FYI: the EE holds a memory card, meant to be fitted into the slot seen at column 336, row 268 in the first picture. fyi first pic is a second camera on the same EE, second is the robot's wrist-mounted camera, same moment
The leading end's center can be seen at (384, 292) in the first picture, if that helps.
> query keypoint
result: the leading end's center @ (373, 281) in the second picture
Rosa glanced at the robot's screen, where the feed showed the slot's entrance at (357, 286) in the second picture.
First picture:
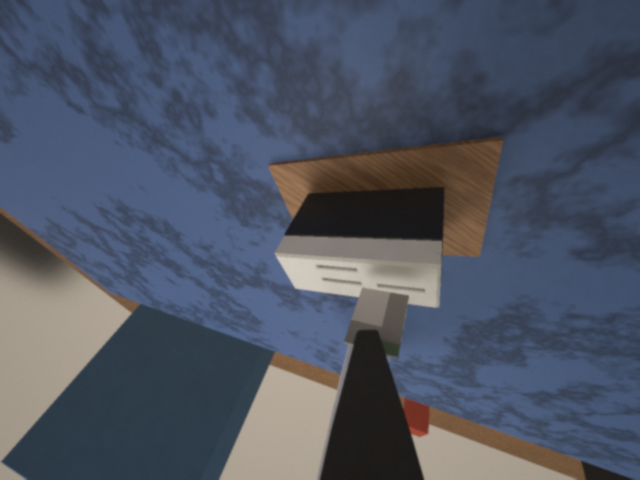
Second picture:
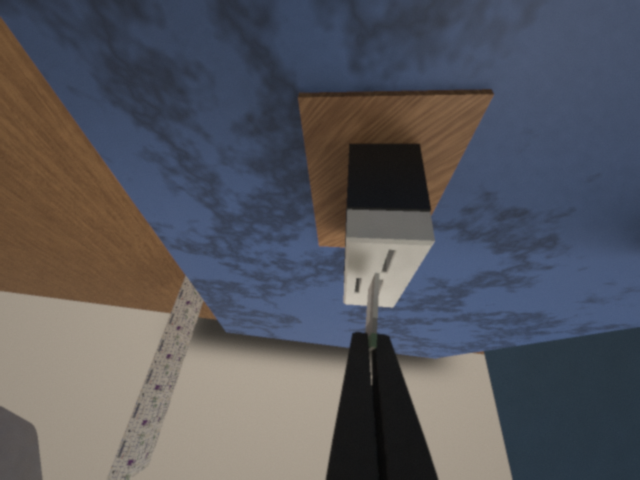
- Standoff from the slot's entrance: 7.7 mm
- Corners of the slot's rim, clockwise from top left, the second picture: (356, 278), (361, 278), (358, 293), (354, 292)
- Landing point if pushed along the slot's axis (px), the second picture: (373, 267)
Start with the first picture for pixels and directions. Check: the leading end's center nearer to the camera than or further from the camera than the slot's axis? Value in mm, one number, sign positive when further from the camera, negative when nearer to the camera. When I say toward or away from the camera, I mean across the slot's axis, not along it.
-3.2
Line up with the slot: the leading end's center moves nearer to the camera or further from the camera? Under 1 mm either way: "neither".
Further
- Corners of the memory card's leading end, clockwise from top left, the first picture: (362, 287), (408, 295), (409, 297), (362, 289)
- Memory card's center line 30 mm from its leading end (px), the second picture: (369, 345)
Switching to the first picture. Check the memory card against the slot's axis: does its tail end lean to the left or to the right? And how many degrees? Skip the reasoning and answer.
Left, 3°
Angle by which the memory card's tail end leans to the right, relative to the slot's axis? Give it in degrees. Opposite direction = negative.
-3
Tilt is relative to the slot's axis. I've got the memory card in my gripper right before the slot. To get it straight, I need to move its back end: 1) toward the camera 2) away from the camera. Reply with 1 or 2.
2
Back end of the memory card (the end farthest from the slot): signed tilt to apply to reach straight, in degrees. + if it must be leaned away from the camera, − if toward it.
3°
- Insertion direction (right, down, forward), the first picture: [0.32, -0.71, 0.62]
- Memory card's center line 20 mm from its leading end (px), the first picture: (376, 325)
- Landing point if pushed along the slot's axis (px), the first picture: (387, 280)
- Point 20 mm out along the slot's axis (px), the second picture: (357, 319)
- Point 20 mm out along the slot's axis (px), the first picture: (325, 298)
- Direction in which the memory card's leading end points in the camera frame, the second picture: [0.15, -0.87, 0.47]
